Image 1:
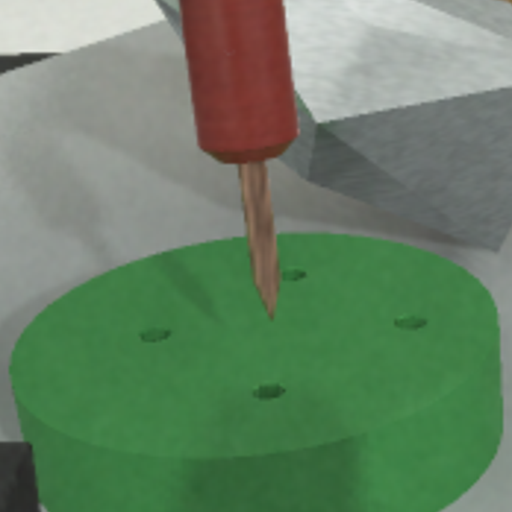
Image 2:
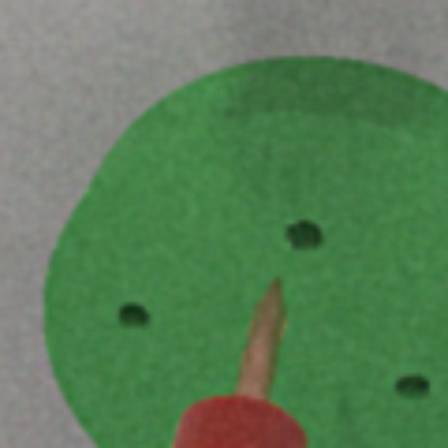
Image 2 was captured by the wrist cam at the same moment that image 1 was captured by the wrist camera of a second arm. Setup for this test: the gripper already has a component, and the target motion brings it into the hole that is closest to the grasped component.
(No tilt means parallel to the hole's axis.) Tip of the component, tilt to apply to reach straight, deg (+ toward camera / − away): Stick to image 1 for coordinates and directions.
-8°
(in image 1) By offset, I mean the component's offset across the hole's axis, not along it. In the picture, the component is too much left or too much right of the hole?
Too much right
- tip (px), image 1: (272, 319)
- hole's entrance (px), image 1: (268, 390)
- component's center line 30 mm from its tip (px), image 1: (241, 79)
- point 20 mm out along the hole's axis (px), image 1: (251, 245)
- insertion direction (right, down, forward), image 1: [0.08, 0.88, 0.47]
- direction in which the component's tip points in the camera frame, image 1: [0.11, 0.93, 0.34]
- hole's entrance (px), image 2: (303, 237)
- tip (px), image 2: (277, 279)
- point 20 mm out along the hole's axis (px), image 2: (276, 340)
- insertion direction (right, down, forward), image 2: [0.13, -0.43, 0.90]
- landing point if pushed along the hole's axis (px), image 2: (291, 229)
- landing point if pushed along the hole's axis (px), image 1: (280, 391)
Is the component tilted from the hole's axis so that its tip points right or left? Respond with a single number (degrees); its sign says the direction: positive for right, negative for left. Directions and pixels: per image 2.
-2
